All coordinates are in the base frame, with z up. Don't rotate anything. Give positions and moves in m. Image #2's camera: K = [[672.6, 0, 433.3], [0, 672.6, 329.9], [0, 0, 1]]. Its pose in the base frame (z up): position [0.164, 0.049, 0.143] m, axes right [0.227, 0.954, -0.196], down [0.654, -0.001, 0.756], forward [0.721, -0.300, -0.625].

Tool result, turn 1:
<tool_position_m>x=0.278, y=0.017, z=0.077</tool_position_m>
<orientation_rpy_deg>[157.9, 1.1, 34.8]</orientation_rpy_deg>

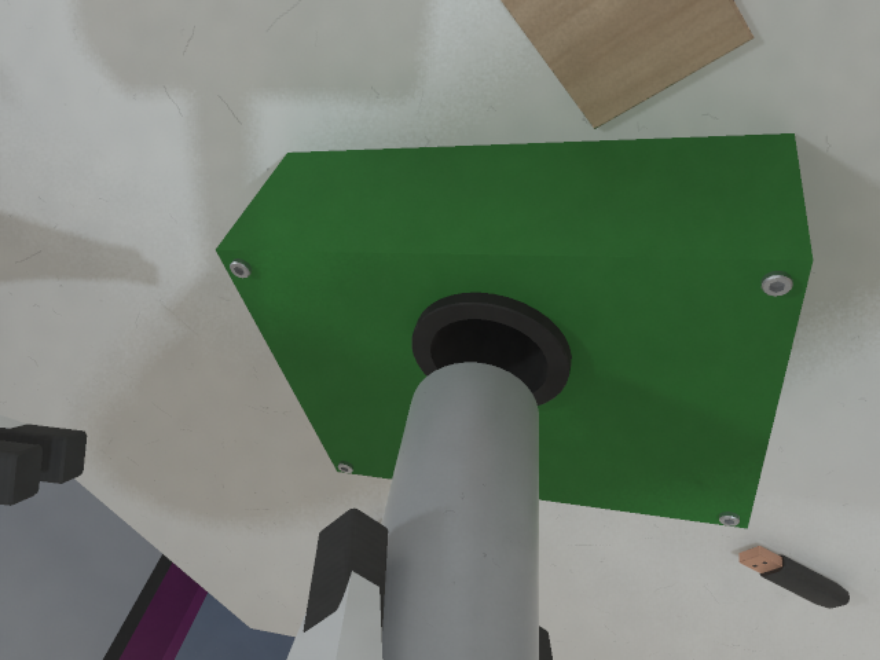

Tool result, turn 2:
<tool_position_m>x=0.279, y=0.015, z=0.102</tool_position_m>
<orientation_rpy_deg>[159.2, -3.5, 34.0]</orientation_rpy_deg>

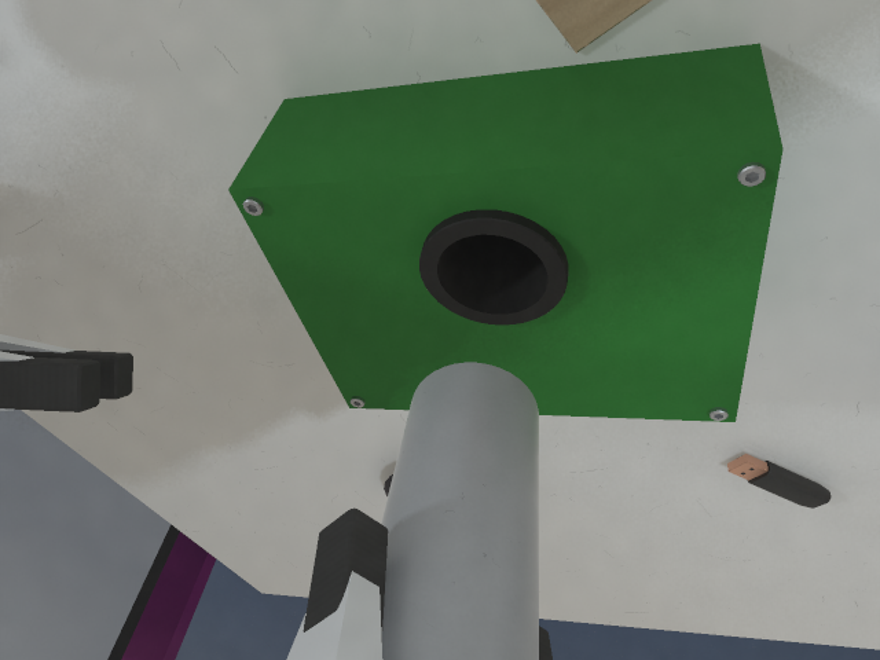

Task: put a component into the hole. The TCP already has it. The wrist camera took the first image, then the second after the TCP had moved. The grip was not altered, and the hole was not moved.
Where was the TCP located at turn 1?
x=0.278, y=0.017, z=0.077
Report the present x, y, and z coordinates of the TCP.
x=0.279, y=0.015, z=0.102
